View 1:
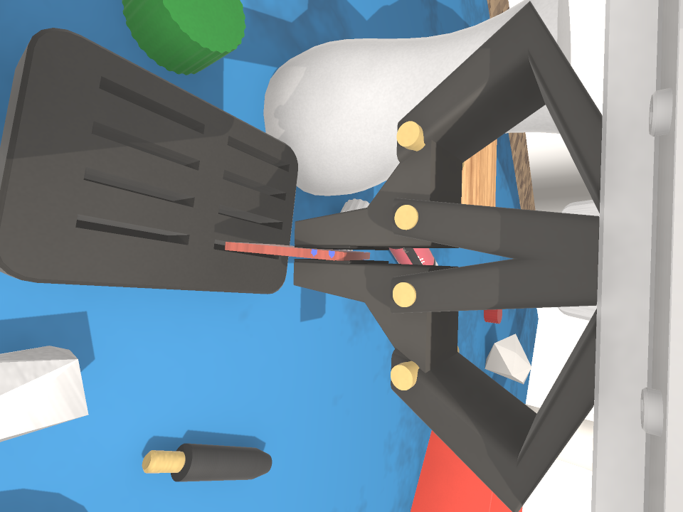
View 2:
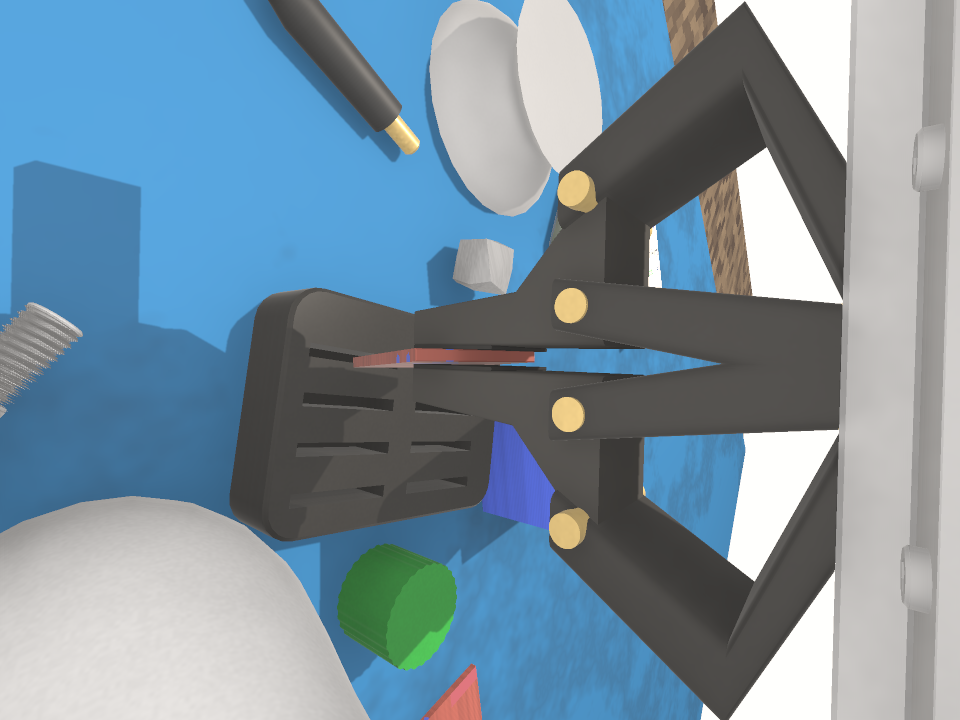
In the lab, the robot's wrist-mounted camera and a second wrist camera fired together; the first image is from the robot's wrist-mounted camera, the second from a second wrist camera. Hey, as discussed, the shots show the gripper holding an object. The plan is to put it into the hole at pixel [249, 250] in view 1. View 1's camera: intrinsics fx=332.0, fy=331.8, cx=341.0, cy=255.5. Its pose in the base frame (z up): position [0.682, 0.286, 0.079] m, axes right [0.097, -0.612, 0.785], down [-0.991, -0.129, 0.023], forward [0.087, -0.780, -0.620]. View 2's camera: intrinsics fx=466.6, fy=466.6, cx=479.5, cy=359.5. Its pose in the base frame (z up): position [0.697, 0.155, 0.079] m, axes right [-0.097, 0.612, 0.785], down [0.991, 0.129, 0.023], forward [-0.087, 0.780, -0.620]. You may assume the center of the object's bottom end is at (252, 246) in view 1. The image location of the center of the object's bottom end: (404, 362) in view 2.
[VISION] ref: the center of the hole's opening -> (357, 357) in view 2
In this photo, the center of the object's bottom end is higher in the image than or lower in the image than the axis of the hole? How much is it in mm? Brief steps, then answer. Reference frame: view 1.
Leading end at (252, 246), hole at (249, 250)
Gap along the axis ≈ 9.4 mm
Pushed straight in, it lands at (233, 246)
Its miss has a component of 3.5 px toward the top of the picture
Scale that way ≈ 3.2 px/mm
Offset = 3.5 / 3.2 = 1.1 mm
Answer: 1.1 mm higher

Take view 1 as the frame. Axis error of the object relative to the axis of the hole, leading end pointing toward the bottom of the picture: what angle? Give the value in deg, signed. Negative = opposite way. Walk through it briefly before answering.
Leading end at (252, 246)
30 mm back along its center line: (351, 255)
If it were straight, that would be at (332, 247)
The difference has a component of 8.0 px toward the bottom of the picture
At about 4.07 px/mm, that's 8.0 / 4.07 = 2.0 mm
Its rear end leans asin(2.0 / 30) = 4° that way, so its leading end points toward the top of the picture
Answer: -4

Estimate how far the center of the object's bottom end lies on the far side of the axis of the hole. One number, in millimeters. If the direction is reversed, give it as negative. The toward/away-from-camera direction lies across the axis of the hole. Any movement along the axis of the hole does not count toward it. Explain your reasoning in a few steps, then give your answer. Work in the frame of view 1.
View 1: leading end at (252, 246), hole at (249, 250)
View 2: leading end at (404, 362), hole at (357, 357)
Let g be the gap along the axis, d the offset away from view 1's camera, and s the offset downward in view 1
s ≈ -1.1 mm
In view 1 it looks 0.7 mm out along the axis: 0.59 g + 0.81 d + 0.01 s = 0.7
In view 2 it looks 10.4 mm out along the axis: 0.6 g - 0.8 d - 0.02 s = 10.4
Solving: g = 9.4 mm, d = -5.9 mm
Answer: -5.9

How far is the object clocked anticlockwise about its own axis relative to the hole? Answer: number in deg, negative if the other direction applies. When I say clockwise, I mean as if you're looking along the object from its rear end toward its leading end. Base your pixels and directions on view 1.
7

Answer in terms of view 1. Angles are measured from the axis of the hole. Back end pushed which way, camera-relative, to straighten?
Toward the camera.

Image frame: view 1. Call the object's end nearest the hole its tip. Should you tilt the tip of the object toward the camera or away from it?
away
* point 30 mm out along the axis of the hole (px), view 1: (319, 251)
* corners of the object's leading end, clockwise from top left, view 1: (224, 241), (274, 244), (273, 250), (224, 250)
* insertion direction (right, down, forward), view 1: [-0.78, -0.02, 0.62]
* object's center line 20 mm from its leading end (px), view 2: (446, 358)
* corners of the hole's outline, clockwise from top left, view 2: (310, 342), (398, 358), (397, 369), (308, 356)
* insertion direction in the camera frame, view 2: [-0.78, -0.02, 0.62]
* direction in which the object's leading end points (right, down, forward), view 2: [-0.54, 0.04, 0.84]
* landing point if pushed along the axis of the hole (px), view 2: (378, 361)
